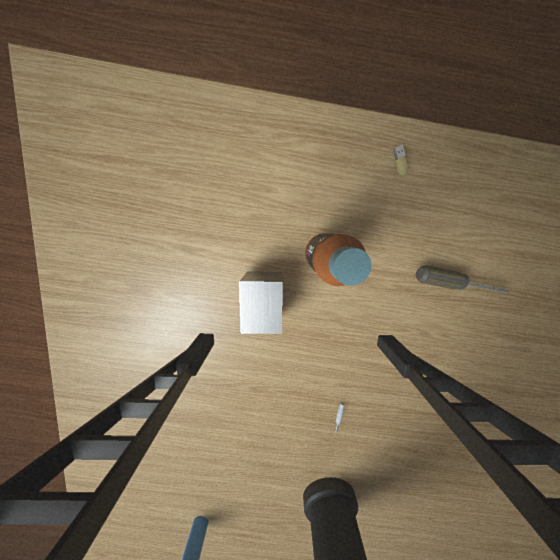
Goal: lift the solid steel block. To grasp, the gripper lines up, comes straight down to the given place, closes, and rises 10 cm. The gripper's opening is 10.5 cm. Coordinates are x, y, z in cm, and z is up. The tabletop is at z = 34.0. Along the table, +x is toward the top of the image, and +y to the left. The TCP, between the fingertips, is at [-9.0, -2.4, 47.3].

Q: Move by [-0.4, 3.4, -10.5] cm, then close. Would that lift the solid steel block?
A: Yes.

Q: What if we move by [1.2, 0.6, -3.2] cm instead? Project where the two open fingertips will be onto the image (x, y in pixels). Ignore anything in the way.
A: [218, 303] and [352, 304]

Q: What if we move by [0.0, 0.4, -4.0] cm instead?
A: [225, 313] and [350, 314]

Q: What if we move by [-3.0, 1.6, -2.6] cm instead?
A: [208, 355] and [338, 356]
